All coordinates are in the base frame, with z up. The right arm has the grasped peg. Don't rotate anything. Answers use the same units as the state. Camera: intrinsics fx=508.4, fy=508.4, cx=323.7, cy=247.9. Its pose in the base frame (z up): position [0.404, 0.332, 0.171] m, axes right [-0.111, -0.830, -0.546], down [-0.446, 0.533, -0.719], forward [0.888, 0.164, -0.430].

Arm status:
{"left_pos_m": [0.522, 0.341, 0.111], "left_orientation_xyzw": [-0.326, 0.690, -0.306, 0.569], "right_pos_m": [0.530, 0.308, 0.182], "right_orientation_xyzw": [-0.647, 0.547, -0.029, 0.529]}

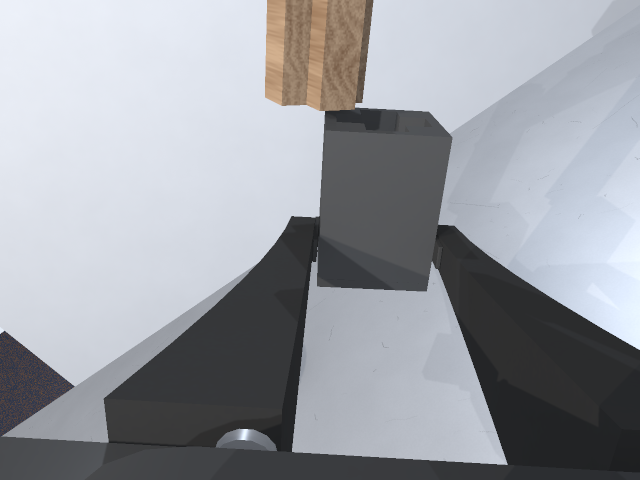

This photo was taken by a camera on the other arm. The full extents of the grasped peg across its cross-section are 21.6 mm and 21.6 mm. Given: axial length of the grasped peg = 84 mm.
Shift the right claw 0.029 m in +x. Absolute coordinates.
[0.559, 0.308, 0.182]
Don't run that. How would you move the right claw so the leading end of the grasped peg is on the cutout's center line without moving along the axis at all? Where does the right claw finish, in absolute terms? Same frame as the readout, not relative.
[0.524, 0.295, 0.173]
